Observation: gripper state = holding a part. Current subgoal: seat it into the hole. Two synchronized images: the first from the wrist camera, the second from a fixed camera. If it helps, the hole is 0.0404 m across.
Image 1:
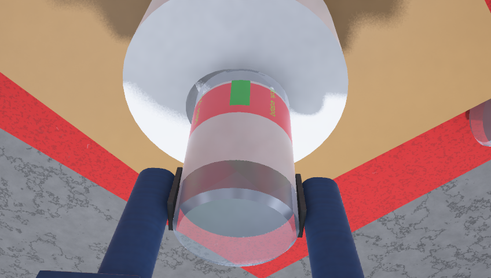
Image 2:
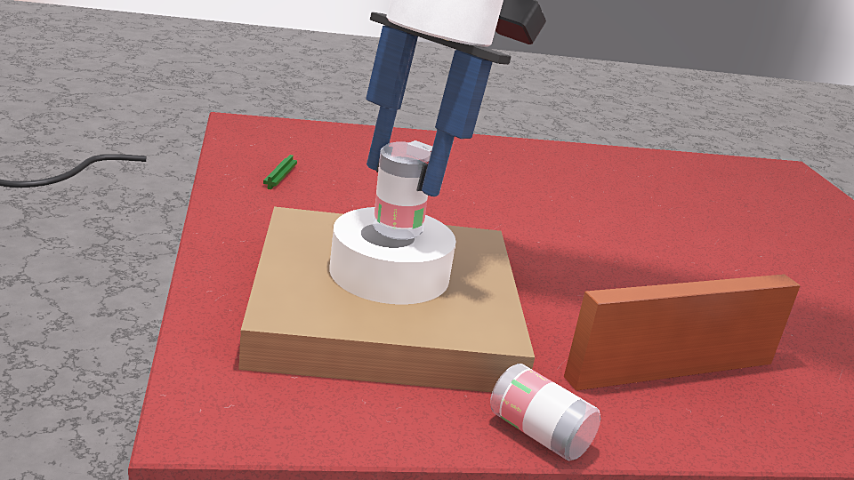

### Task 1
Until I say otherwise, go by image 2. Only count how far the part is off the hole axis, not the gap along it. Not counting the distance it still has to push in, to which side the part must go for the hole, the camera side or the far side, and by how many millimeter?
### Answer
To the camera side, 3 mm.
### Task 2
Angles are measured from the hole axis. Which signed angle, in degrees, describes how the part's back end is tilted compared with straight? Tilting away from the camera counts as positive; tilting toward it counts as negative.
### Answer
-2°
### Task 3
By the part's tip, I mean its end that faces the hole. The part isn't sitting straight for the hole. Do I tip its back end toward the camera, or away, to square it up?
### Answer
Away
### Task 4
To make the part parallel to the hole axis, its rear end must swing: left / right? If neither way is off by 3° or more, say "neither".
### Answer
neither
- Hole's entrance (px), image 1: (233, 110)
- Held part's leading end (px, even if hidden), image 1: (242, 105)
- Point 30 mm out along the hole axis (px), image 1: (229, 158)
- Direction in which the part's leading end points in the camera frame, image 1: [0.03, -0.67, 0.74]
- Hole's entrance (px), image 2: (387, 235)
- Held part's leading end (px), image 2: (398, 228)
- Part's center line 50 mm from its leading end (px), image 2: (405, 167)
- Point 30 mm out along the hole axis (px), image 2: (392, 198)
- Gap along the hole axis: 5 mm
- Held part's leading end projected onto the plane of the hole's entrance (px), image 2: (397, 235)
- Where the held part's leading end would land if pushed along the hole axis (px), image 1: (242, 98)
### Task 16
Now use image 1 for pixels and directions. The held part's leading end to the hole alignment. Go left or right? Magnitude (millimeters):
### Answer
Left, 4 mm
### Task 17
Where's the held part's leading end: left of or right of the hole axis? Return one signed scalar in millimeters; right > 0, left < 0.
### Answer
4
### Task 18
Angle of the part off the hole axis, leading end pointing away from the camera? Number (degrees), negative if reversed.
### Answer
-2
